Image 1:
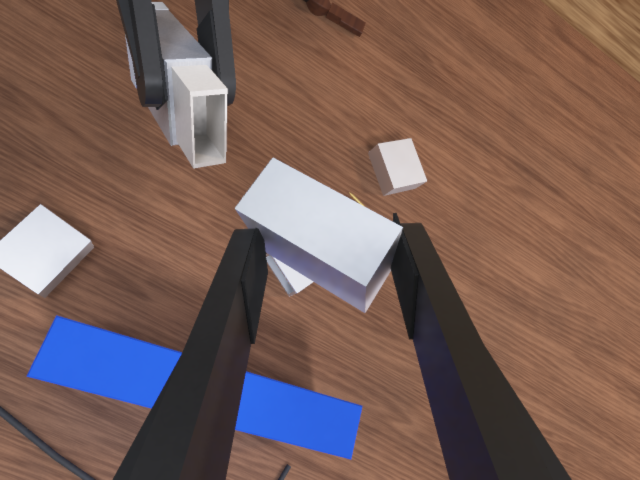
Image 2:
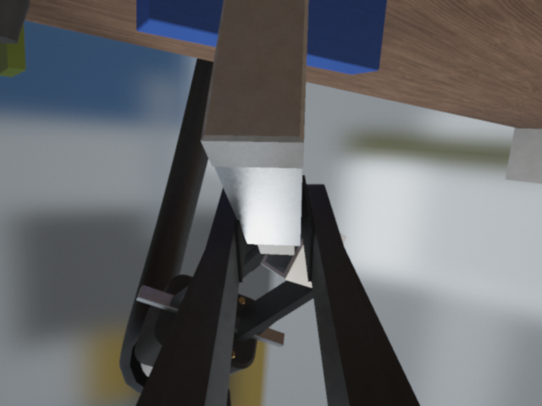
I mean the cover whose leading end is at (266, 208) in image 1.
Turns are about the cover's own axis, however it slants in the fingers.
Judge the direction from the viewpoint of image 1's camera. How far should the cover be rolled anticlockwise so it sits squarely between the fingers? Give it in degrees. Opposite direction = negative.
-6.3
